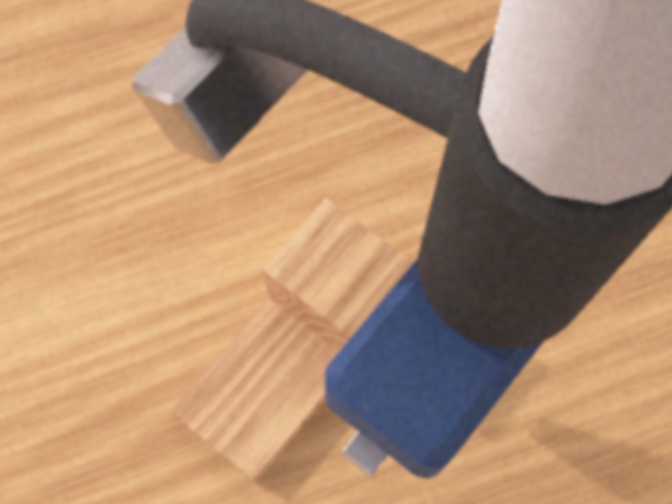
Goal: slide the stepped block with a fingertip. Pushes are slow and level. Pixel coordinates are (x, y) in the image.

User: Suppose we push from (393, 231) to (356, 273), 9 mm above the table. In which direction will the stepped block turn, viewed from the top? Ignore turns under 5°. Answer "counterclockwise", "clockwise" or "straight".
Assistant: straight
